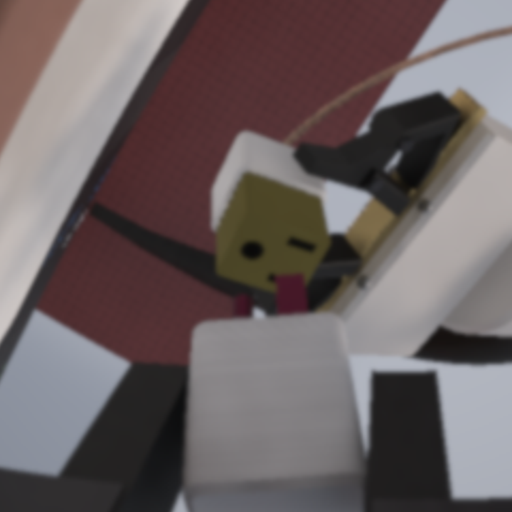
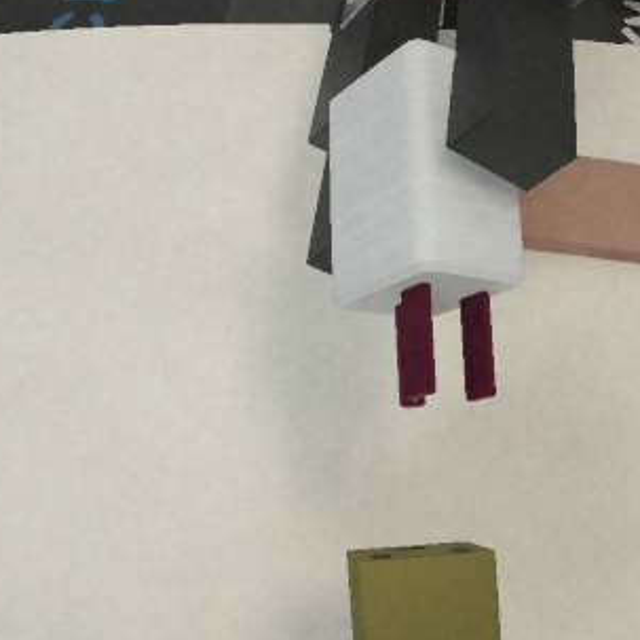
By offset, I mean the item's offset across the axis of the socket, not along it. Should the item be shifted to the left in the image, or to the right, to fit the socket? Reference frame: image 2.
It should be shifted to the left.
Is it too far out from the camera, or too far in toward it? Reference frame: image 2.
Too far out from the camera, 5.8 mm.
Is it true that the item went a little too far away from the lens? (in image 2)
Yes
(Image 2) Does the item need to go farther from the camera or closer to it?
Closer to the camera, by 5.8 mm.
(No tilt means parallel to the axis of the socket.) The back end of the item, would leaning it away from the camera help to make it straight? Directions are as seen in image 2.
No
